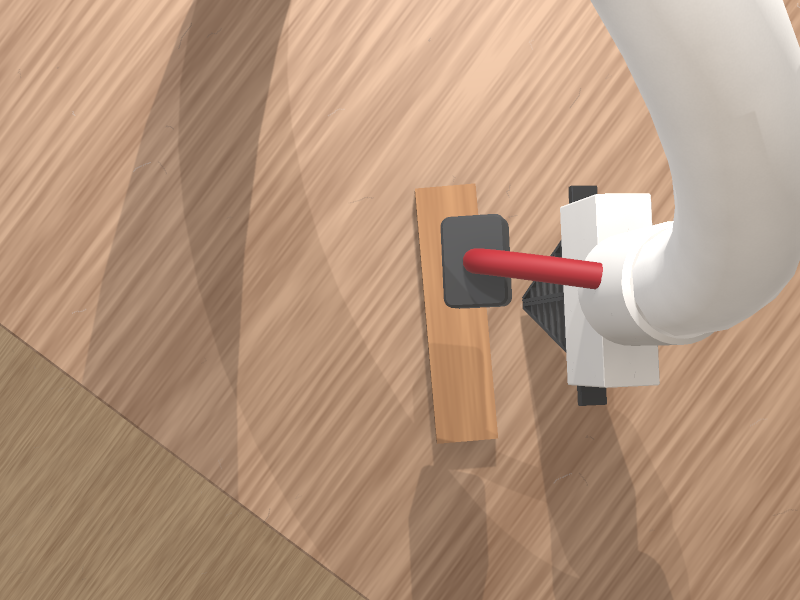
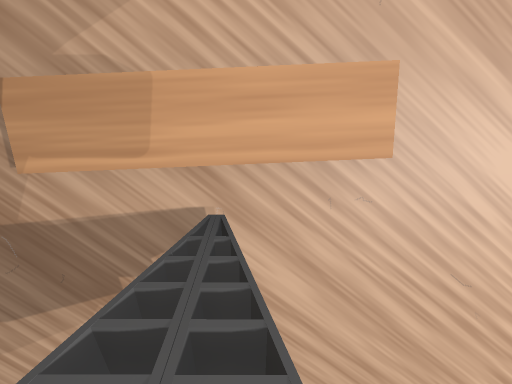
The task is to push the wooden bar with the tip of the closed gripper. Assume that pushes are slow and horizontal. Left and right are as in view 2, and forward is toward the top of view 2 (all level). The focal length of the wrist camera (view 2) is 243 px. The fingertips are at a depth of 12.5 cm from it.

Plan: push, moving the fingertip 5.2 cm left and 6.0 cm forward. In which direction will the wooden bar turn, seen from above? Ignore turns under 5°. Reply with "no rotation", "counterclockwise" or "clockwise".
clockwise
